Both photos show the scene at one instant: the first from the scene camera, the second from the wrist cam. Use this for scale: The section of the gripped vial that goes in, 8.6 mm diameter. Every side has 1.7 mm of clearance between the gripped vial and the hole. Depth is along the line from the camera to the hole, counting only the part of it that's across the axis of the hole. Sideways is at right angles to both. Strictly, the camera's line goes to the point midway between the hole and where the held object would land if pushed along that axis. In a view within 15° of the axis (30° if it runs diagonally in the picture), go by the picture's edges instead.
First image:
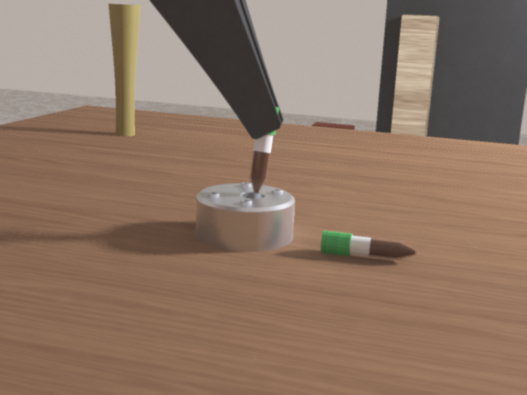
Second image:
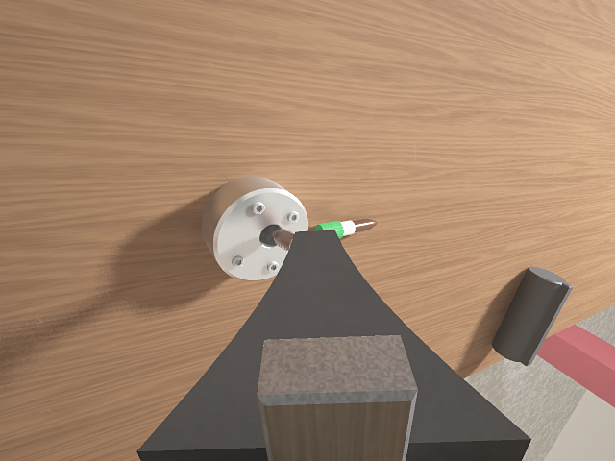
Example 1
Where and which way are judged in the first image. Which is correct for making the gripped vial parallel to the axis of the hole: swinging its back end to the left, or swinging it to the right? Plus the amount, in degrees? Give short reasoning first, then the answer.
Tip at (255, 194)
20 mm back along its center line: (261, 154)
If it were straight, that would be at (257, 154)
The difference has a component of 3.9 px to the right
At about 2.04 px/mm, that's 3.9 / 2.04 = 1.9 mm
Its back end leans asin(1.9 / 20) = 5° that way, so its tip points to the left
=> 5 deg left
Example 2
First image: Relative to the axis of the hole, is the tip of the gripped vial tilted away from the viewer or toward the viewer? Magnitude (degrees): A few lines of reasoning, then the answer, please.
If it were straight, the gripped vial would be seen about 75° from end-on
It's seen about 85° from end-on
Its back end leans 85 - 75 = 10° away from the viewer, so its tip points toward the viewer
=> 10 deg toward
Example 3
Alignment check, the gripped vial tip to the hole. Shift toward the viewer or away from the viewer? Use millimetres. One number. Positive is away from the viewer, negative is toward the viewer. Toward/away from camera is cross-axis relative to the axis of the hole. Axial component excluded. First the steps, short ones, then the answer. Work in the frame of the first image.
The first image: tip at (255, 194), hole at (252, 195)
The second image: tip at (274, 234), hole at (271, 236)
Let g be the gap along the axis, d the offset away from the first image's camera, and s the offset to the right in the first image
s ≈ 1.5 mm
In the first image it looks 0.5 mm out along the axis: 0.97 g + 0.26 d = 0.5
In the second image it looks 0.3 mm out along the axis: 0.59 g - 0.72 d + 0.37 s = 0.3
Solving: g = 0.3 mm, d = 0.6 mm
=> -0.6
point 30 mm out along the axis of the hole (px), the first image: (255, 135)
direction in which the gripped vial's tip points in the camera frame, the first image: [-0.14, 0.99, 0.09]
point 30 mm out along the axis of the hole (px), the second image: (302, 266)
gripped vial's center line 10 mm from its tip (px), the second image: (284, 239)
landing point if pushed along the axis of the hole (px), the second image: (274, 233)
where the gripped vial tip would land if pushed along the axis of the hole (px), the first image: (255, 195)
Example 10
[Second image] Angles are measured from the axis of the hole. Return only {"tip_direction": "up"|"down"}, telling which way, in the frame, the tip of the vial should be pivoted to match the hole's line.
{"tip_direction": "up"}
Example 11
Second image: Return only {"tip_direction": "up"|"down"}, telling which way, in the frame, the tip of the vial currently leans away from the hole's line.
{"tip_direction": "down"}
